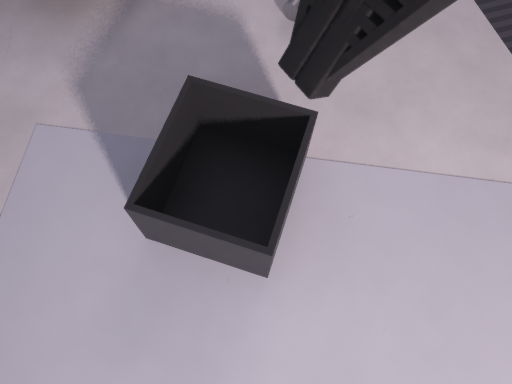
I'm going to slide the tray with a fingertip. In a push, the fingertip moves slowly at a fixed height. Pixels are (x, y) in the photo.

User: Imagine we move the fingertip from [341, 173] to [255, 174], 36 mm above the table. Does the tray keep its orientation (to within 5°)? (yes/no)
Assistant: yes
